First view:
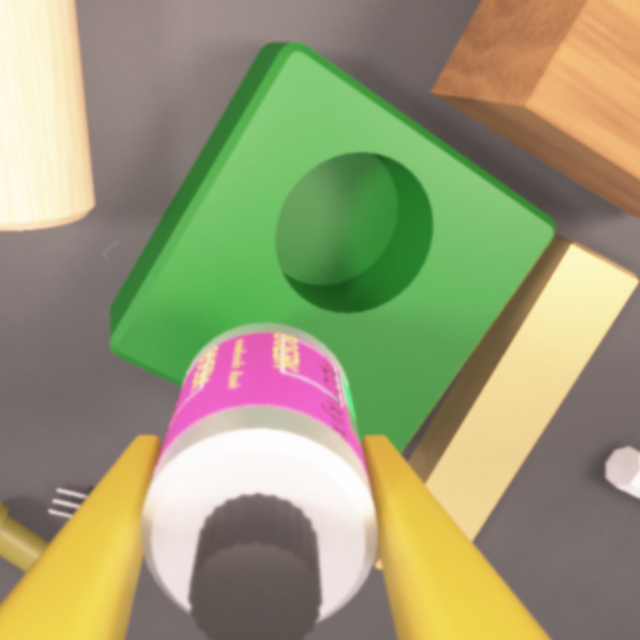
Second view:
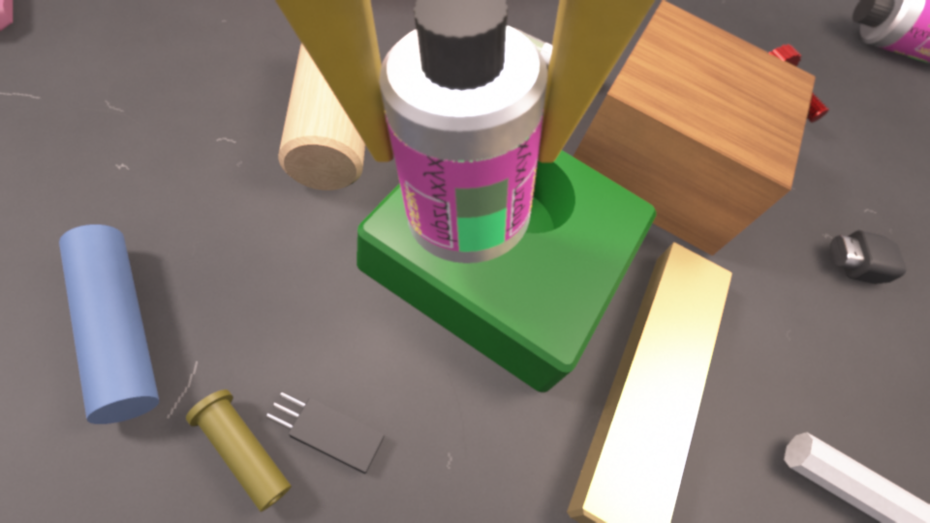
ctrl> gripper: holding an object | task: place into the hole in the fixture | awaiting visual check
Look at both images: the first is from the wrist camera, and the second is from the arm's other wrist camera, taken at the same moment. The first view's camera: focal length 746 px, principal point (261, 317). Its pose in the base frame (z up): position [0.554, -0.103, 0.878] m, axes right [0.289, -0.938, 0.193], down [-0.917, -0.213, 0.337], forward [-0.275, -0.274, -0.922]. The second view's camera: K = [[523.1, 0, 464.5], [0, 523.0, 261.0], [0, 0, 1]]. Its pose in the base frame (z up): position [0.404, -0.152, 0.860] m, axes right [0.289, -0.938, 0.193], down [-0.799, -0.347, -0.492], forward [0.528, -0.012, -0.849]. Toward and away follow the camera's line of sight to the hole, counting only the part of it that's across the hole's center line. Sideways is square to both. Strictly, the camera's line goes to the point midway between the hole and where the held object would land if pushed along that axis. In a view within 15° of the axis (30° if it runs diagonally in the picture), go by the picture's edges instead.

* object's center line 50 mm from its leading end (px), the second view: (462, 70)
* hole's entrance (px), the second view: (525, 188)
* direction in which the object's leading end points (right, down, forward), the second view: [0.03, 0.53, 0.85]
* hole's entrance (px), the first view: (355, 235)
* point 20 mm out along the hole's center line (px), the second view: (543, 151)
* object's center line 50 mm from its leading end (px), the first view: (258, 538)
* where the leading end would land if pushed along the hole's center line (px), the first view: (248, 361)
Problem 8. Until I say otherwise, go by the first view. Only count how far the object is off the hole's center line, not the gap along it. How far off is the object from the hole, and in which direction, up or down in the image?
29.1 mm down
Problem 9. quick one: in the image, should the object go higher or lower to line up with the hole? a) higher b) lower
a
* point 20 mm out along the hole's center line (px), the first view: (386, 258)
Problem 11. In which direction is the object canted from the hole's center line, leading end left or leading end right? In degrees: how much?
right, 13°
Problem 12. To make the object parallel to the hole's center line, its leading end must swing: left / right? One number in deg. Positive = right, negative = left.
-13
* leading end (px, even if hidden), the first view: (265, 398)
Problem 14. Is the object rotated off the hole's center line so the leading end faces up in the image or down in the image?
down
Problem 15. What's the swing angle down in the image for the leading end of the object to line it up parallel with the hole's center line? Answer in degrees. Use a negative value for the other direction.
-2
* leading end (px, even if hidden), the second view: (468, 215)
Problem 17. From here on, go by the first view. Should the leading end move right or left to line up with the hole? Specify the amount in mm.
right, 25.0 mm
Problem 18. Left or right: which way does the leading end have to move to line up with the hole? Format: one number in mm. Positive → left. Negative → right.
-25.0
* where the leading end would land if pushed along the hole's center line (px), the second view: (455, 251)
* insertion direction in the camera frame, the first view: [-0.19, -0.34, 0.92]
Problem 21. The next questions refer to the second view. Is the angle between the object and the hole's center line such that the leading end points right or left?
right
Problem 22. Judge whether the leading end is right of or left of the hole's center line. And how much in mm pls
left, 13.4 mm
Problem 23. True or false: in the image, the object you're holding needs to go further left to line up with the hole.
False
